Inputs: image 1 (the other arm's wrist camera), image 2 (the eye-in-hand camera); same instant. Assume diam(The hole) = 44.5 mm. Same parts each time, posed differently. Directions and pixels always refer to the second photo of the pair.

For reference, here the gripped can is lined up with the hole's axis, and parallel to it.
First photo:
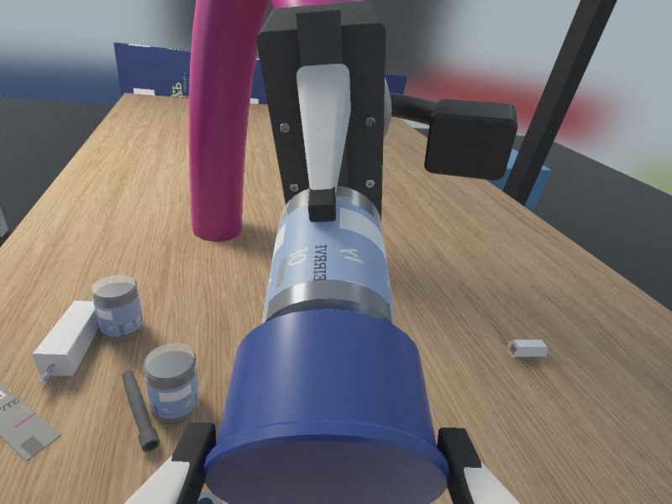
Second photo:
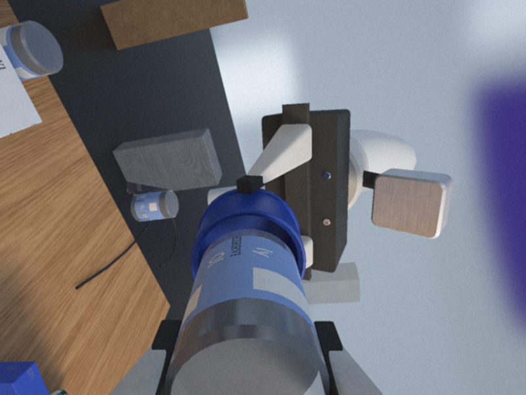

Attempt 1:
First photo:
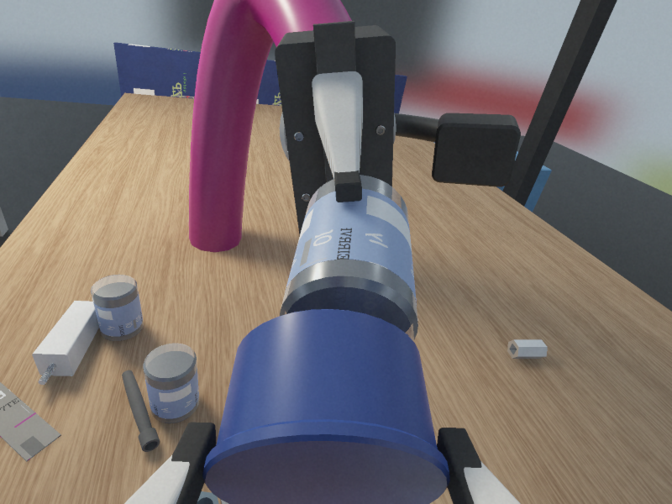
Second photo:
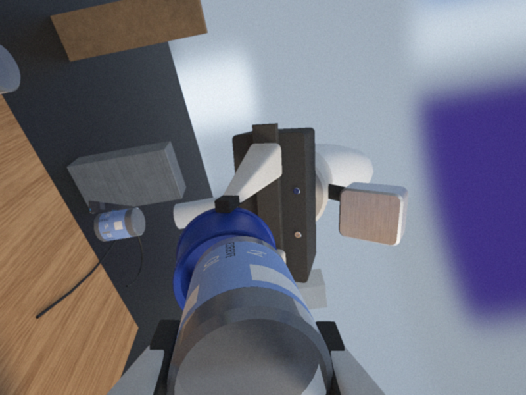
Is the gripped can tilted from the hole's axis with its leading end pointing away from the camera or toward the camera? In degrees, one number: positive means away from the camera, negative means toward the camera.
5
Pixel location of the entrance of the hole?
(230, 282)
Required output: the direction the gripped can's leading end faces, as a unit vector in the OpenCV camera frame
[-0.10, -0.17, 0.98]

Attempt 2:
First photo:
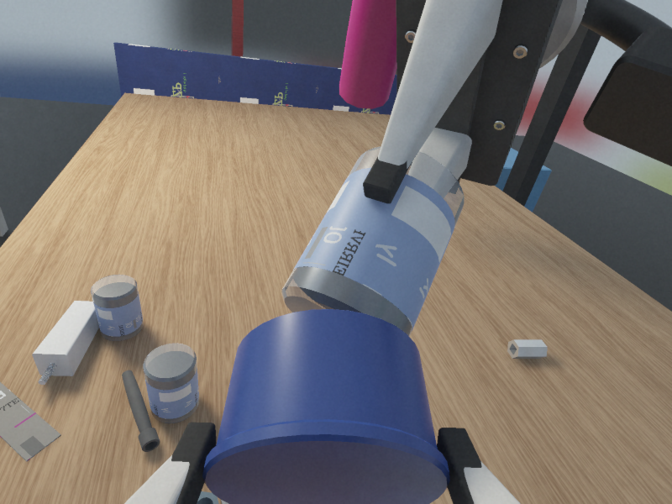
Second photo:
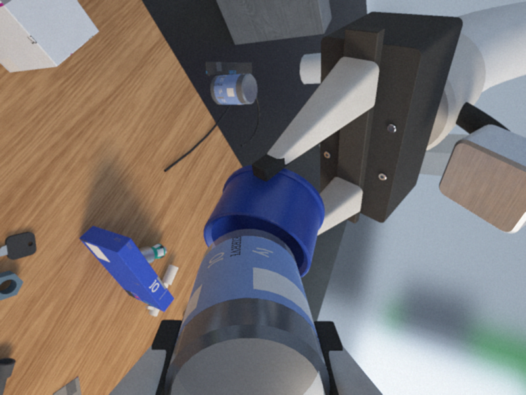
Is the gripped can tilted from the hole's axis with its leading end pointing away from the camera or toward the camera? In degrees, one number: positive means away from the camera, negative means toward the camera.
32
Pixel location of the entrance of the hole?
(254, 251)
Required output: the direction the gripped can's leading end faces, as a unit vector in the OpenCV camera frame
[-0.03, -0.30, 0.95]

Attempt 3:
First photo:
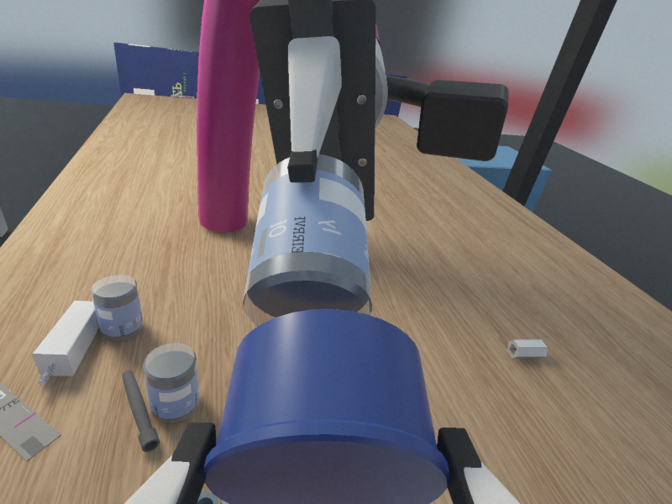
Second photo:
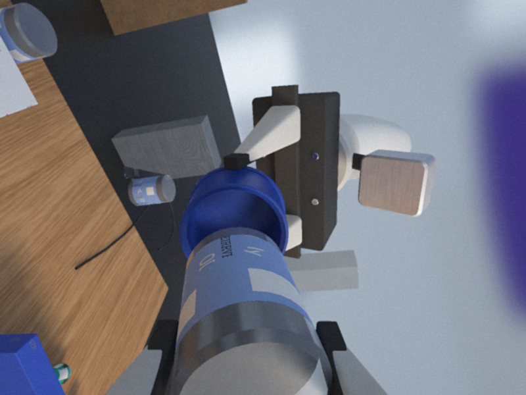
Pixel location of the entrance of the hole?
(234, 236)
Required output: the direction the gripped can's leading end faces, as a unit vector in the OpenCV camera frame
[-0.15, -0.33, 0.93]

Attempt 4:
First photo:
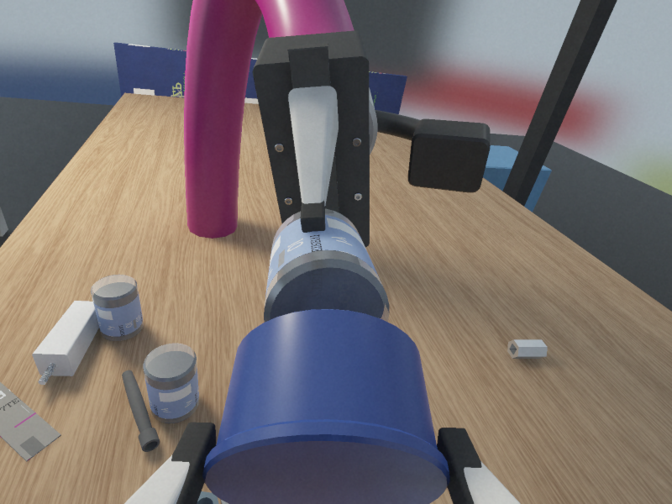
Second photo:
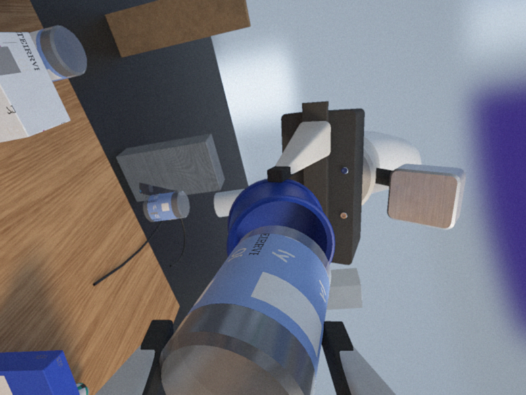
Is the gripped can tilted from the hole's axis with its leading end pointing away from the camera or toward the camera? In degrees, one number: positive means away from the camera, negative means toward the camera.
-2
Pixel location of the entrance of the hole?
(281, 247)
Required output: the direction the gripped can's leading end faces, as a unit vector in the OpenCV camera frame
[0.30, -0.37, 0.88]
